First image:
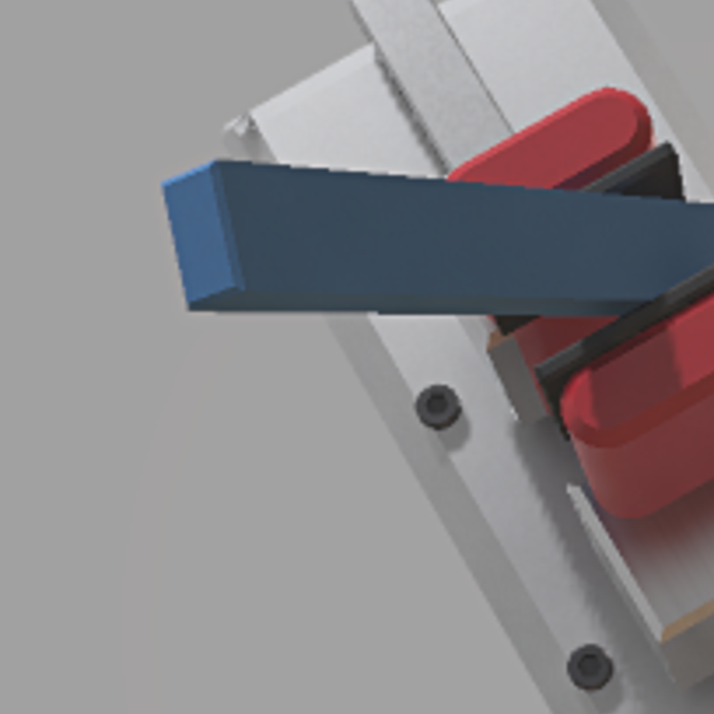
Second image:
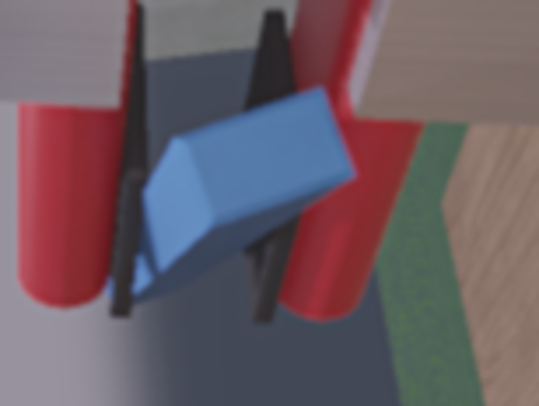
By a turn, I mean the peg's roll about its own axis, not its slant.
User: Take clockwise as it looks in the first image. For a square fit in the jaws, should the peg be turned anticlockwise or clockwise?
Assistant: anticlockwise
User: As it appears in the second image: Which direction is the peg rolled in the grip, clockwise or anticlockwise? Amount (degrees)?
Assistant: anticlockwise, 22 degrees
